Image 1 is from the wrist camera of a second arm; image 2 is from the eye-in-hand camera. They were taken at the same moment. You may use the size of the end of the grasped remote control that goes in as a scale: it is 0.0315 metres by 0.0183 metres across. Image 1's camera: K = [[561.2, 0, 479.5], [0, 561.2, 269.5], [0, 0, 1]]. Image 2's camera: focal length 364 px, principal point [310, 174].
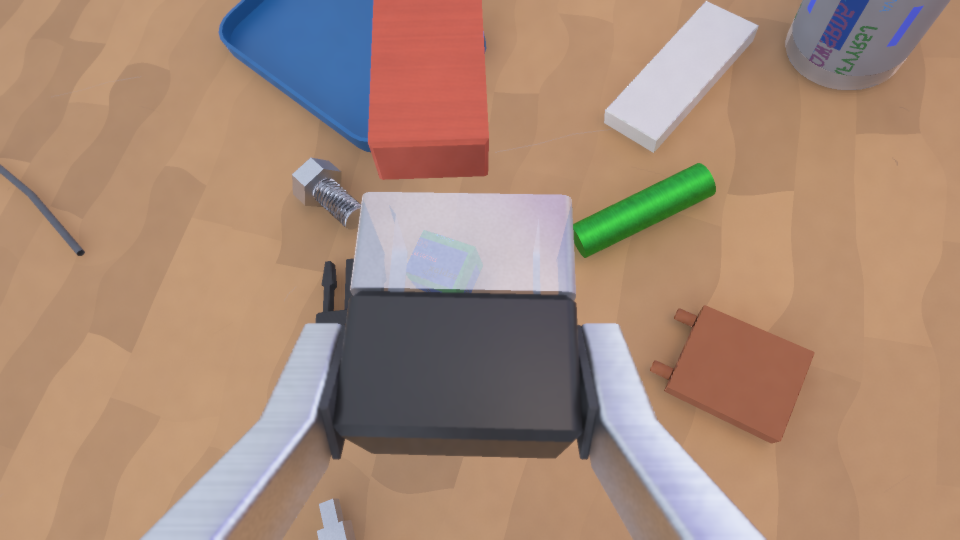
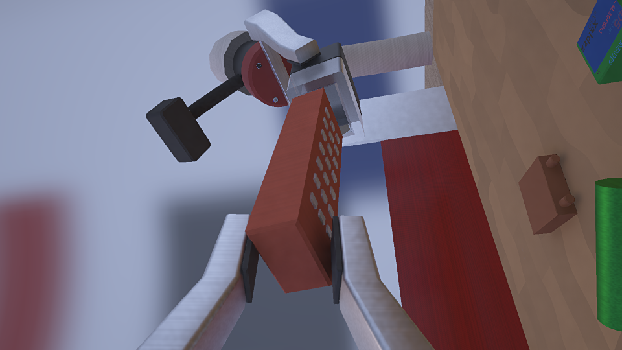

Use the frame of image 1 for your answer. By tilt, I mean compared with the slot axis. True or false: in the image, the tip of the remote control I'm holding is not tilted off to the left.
True
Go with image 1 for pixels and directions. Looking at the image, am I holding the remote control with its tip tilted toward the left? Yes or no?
No
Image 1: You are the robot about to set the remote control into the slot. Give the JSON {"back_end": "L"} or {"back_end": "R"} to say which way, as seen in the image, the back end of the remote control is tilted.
{"back_end": "L"}
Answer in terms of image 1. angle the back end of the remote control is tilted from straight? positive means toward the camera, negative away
+2°
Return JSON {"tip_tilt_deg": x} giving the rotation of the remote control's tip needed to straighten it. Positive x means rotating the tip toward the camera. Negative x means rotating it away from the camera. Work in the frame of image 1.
{"tip_tilt_deg": 2}
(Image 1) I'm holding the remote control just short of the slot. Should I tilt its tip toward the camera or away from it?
Toward the camera.
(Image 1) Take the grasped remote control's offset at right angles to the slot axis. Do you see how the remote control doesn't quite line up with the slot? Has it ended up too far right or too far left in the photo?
It's ended up too far left.
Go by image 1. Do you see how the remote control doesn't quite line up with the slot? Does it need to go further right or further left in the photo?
It needs to go further right.
